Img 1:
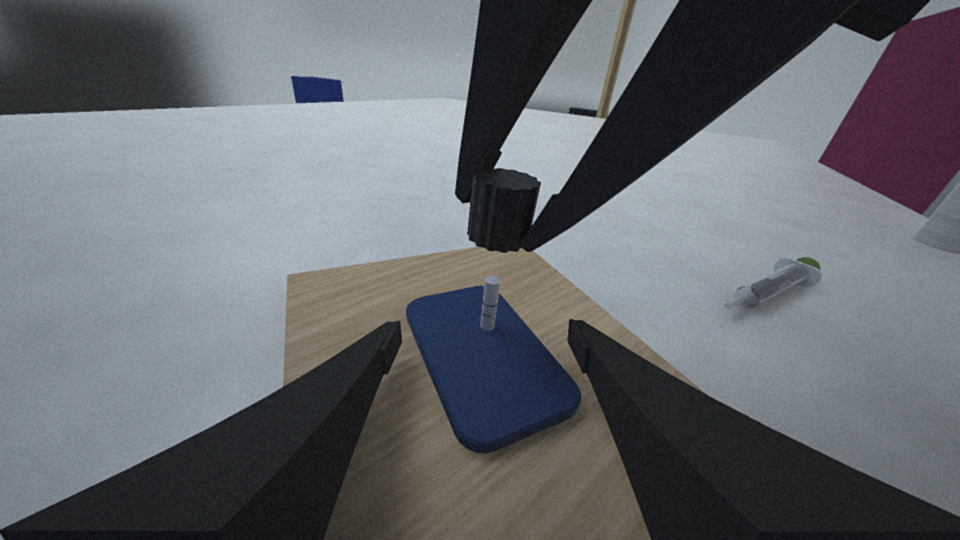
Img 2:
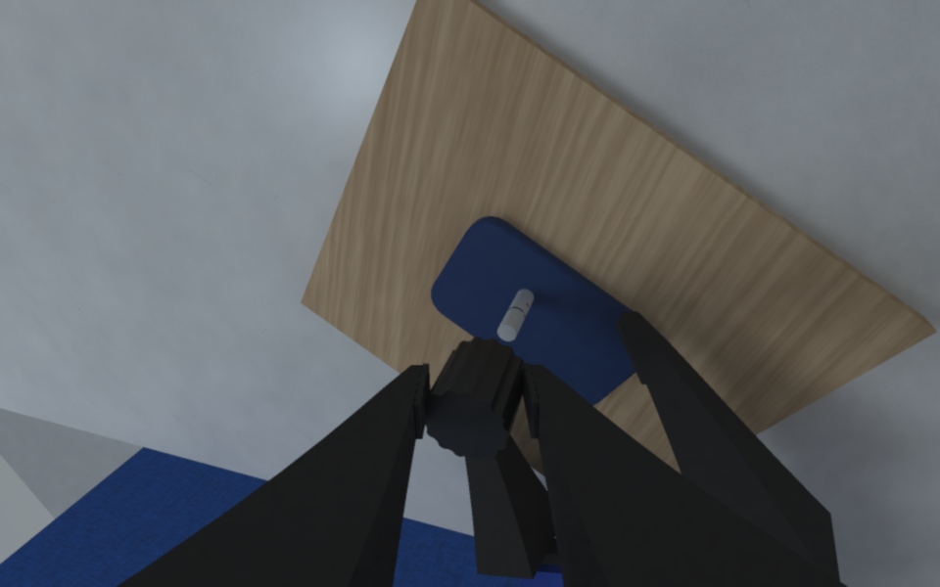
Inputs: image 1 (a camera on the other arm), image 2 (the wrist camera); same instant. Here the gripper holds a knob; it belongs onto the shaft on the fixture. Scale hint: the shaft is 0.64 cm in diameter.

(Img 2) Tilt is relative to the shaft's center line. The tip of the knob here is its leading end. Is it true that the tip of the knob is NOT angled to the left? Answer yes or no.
no
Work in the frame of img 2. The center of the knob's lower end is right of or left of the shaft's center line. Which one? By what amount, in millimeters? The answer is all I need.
0.0 mm
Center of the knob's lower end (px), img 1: (497, 237)
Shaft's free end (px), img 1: (492, 280)
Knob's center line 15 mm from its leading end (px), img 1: (503, 199)
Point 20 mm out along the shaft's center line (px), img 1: (497, 235)
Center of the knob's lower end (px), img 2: (488, 369)
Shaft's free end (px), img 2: (506, 333)
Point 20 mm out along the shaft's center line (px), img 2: (487, 371)
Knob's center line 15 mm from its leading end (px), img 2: (472, 405)
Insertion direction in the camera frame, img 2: [0.34, -0.48, 0.81]
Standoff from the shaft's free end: 19.3 mm
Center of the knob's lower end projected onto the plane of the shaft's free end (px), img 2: (506, 333)
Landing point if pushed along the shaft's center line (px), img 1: (492, 280)
